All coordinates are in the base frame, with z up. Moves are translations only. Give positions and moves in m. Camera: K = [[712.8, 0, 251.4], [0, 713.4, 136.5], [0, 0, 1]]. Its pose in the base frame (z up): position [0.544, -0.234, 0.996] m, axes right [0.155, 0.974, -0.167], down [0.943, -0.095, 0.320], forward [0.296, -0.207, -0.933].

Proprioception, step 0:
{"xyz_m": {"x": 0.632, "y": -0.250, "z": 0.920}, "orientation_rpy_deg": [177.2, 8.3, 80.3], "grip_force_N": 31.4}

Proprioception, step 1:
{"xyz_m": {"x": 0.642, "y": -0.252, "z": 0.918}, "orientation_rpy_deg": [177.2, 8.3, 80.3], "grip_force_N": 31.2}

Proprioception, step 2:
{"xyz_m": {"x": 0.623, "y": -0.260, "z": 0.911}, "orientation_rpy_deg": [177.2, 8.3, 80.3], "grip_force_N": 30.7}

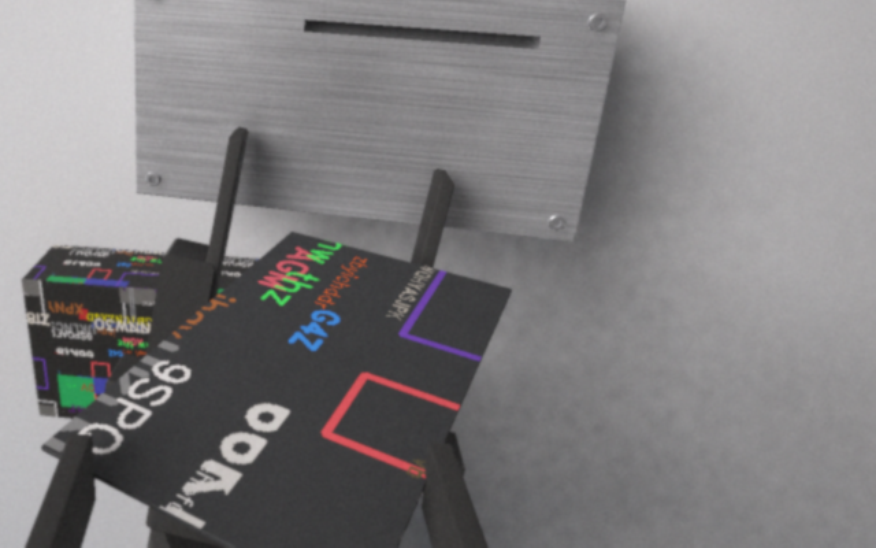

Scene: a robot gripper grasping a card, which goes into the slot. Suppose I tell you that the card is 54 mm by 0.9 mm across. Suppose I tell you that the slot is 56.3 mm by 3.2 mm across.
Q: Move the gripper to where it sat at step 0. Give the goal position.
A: {"x": 0.632, "y": -0.250, "z": 0.920}
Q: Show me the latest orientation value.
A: [177.2, 8.3, 80.3]
